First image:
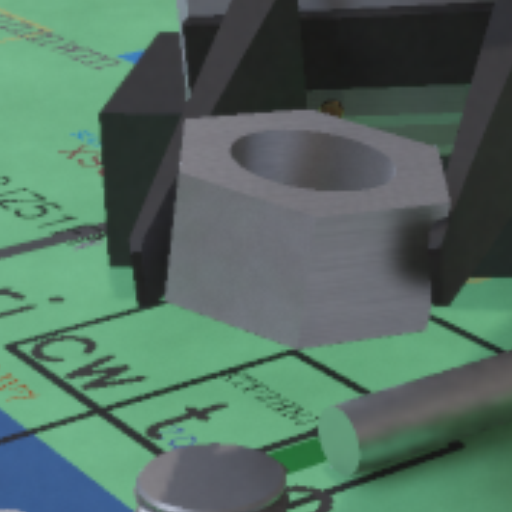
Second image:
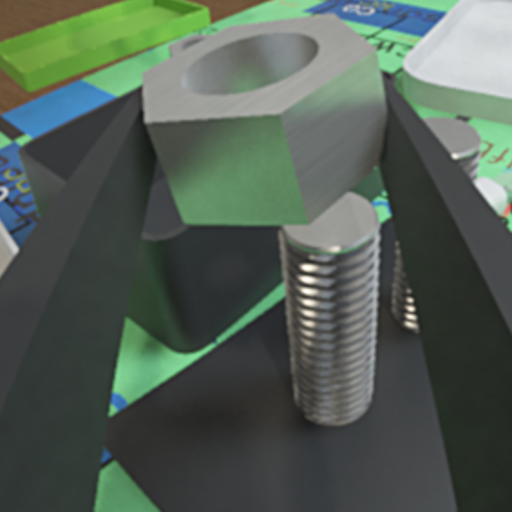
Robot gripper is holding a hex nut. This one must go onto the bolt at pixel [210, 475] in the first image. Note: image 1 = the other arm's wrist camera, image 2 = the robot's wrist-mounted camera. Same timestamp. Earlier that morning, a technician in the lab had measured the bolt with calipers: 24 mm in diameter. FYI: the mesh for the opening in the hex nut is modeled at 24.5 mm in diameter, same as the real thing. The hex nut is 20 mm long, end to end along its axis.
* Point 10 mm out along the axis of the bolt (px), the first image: [208, 416]
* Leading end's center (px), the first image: [294, 286]
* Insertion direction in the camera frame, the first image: [0.05, 0.89, 0.45]

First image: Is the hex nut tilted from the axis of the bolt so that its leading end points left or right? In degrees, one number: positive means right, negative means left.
-9

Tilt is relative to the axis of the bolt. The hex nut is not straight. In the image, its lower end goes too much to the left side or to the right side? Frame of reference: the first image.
left
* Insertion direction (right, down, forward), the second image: [0.07, 0.89, 0.45]

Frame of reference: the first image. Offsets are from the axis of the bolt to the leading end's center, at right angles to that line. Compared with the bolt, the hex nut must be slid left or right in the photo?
Left

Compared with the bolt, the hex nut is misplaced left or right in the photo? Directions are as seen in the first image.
Right
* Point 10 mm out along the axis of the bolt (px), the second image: [327, 181]
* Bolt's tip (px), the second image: [328, 217]

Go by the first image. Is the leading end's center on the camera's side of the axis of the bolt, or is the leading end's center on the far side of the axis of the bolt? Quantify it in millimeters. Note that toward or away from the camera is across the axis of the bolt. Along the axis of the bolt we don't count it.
Far side, 11.6 mm

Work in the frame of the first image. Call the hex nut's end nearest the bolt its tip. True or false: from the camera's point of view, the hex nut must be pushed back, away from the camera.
False

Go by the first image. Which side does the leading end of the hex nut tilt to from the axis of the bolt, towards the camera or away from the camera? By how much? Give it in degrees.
Away, 2°

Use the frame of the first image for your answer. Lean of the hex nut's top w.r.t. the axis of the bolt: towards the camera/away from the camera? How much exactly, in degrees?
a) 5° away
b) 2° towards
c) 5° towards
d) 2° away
b
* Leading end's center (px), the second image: [276, 159]
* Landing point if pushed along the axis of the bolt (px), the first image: [297, 438]
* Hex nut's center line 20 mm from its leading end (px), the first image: [312, 161]
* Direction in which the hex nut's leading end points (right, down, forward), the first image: [-0.10, 0.87, 0.48]
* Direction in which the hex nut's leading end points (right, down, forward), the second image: [0.23, 0.87, 0.44]
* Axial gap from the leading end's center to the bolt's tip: 25.8 mm
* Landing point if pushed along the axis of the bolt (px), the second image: [285, 262]
